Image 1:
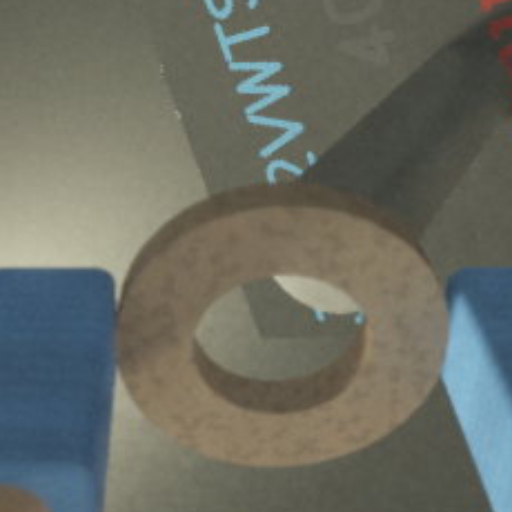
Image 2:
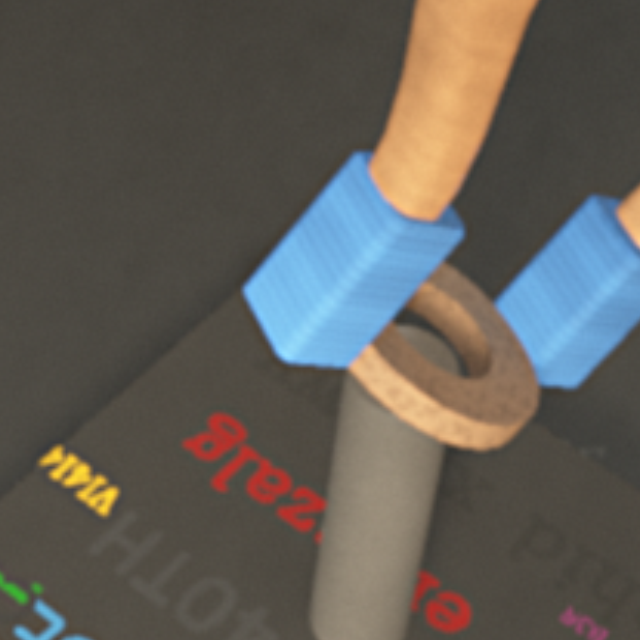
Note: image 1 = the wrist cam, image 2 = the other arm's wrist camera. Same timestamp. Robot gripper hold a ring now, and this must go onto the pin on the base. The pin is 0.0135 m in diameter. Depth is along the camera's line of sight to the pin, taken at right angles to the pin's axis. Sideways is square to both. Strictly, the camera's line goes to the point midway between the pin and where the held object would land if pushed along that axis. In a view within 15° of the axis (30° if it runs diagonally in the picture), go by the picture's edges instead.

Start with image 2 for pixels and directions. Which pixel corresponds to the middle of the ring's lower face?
(417, 351)
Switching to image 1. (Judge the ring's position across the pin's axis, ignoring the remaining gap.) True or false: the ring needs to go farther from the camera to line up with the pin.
False
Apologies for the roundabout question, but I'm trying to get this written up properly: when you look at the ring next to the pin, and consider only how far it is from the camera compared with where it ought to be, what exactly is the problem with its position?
It's too far from the camera
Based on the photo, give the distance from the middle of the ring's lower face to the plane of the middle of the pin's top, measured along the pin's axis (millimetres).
7.6 mm
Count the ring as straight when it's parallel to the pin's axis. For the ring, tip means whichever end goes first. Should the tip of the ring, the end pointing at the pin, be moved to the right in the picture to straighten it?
Yes
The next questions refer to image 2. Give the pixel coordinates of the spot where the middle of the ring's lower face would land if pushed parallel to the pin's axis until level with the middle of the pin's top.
(410, 392)
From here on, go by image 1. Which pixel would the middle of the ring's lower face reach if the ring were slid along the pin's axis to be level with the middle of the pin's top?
(310, 277)
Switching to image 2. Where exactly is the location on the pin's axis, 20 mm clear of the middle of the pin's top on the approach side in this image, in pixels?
(423, 255)
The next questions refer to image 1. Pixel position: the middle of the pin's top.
(322, 250)
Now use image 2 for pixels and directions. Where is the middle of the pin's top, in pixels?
(403, 369)
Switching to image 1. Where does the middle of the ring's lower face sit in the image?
(276, 316)
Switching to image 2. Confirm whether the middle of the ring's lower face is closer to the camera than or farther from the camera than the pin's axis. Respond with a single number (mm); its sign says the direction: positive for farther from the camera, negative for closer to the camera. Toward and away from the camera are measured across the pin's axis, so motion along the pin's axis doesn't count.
-3.3
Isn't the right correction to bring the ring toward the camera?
No
